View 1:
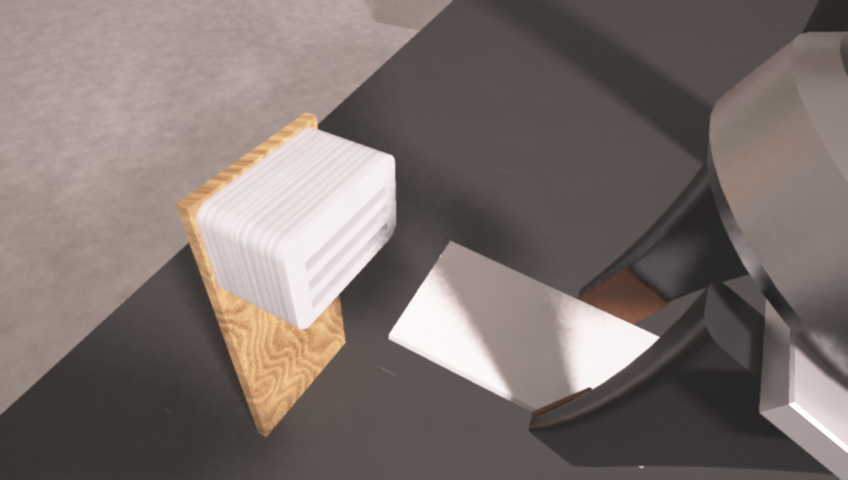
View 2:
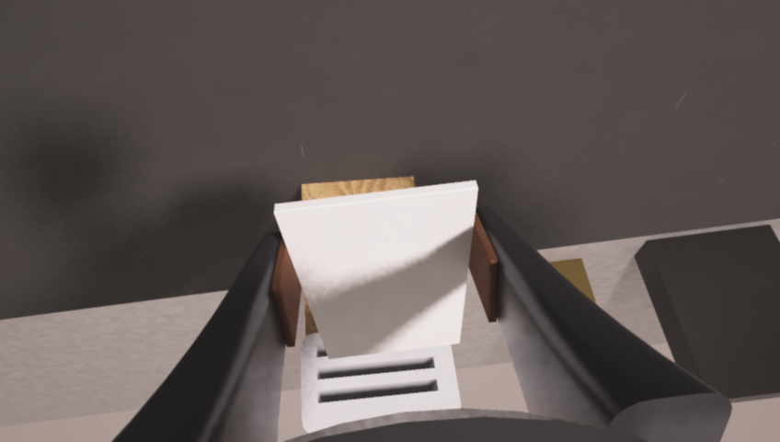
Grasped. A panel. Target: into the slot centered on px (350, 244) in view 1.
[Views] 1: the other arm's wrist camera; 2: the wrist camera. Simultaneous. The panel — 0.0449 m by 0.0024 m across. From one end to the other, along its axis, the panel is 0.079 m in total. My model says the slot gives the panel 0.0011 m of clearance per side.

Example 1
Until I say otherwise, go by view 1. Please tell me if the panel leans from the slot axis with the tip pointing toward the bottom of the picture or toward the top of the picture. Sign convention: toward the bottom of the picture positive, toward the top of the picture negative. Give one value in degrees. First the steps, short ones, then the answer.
Tip at [421, 285]
50 mm back along its center line: [566, 356]
If it were straight, that would be at [569, 350]
The difference has a component of 6.9 px toward the bottom of the picture
At about 3.35 px/mm, that's 6.9 / 3.35 = 2.1 mm
Its back end leans asin(2.1 / 50) = 2° that way, so its tip points toward the top of the picture
Answer: -2
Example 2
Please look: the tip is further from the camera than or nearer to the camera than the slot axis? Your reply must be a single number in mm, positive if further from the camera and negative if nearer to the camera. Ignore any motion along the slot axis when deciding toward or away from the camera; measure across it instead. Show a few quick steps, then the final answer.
View 1: tip at [421, 285], slot at [350, 244]
View 2: tip at [393, 348], slot at [376, 368]
Let g be the gap along the axis, d the offset away from view 1's camera, and s the offset downward in view 1
s ≈ 3.3 mm
In view 1 it looks 26.1 mm out along the axis: 0.89 g + 0.46 d = 26.1
In view 2 it looks 5.9 mm across the axis (right is positive): -0.72 d + 0.69 s = 5.9
Solving: g = 31.9 mm, d = -5.0 mm
Answer: -5.0
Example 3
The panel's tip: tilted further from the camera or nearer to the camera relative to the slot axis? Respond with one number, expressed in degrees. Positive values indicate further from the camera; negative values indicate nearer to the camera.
-10
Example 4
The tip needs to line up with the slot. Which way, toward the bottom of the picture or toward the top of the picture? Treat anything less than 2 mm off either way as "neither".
Up
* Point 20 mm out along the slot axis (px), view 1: [399, 265]
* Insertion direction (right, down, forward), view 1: [-0.87, -0.35, 0.36]
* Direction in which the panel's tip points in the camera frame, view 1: [-0.89, -0.41, 0.20]
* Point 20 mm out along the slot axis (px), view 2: [376, 354]
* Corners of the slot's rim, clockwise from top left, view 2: [316, 368], [433, 356], [435, 368], [317, 379]
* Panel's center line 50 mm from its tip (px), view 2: [384, 268]
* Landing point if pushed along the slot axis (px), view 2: [390, 371]
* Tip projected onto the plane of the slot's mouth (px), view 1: [340, 250]
